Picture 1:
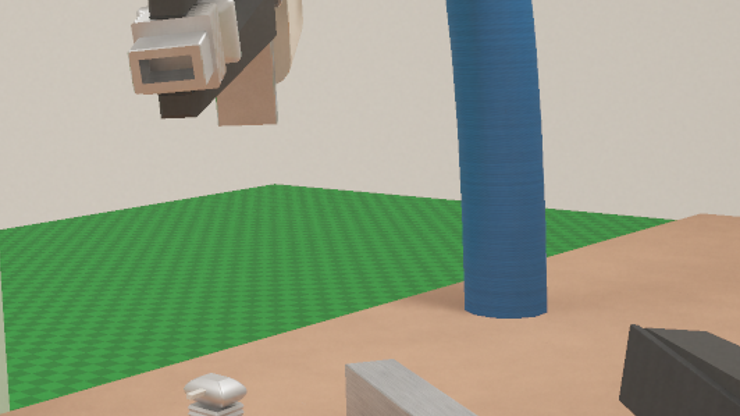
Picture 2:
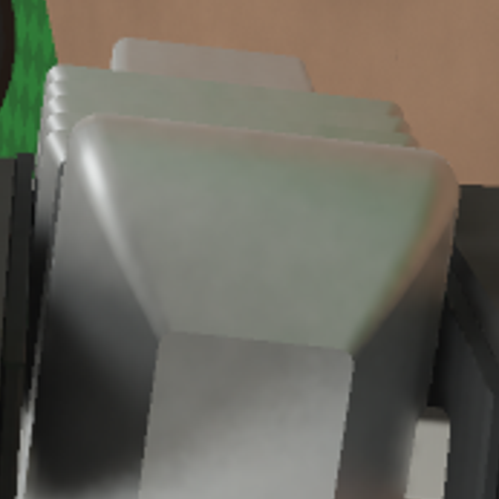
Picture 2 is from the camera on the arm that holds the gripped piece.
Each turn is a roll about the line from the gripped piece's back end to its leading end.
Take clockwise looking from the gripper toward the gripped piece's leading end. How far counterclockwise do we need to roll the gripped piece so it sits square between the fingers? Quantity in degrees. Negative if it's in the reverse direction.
3.0

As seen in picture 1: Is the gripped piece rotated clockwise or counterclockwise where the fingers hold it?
counterclockwise

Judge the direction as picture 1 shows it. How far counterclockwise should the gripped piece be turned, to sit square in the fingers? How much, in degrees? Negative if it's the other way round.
-3.0
